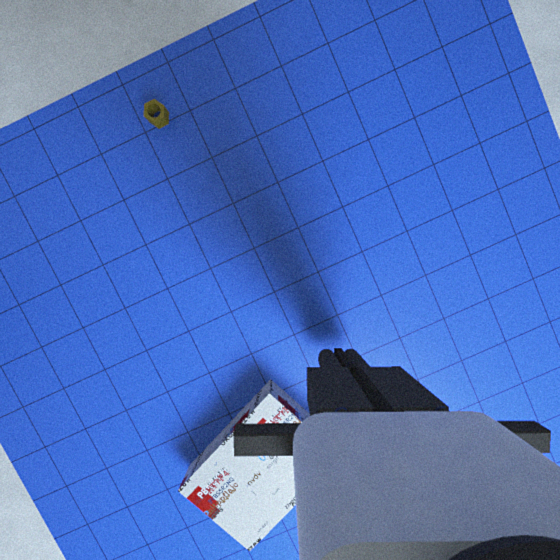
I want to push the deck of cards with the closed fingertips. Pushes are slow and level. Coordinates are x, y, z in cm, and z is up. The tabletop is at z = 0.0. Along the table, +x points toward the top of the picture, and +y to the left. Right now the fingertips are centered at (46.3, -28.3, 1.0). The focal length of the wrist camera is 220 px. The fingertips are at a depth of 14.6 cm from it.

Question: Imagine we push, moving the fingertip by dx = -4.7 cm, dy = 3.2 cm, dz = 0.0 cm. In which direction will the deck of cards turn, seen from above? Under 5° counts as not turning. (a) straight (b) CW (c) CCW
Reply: a

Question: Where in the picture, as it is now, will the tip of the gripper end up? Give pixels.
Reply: (289, 425)

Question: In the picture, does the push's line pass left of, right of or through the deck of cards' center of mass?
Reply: Through it
